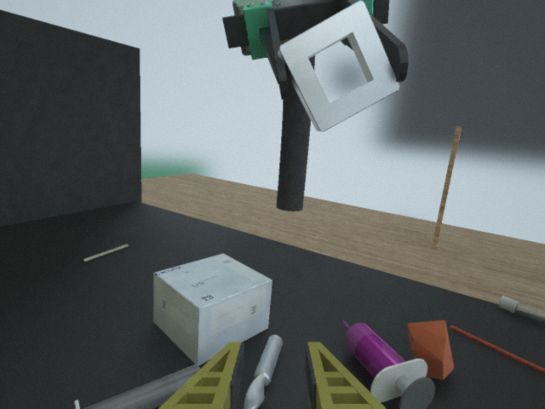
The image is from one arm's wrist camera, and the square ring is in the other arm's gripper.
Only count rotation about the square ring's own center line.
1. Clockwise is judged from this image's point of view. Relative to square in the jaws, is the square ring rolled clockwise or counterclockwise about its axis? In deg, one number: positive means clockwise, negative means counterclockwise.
-20.4
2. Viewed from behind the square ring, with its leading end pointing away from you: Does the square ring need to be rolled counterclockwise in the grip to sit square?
Yes
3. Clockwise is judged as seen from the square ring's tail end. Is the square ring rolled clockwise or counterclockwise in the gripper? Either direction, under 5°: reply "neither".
Clockwise
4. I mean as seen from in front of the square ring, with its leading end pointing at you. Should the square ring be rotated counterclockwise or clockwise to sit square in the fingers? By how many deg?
Clockwise, 20.4°
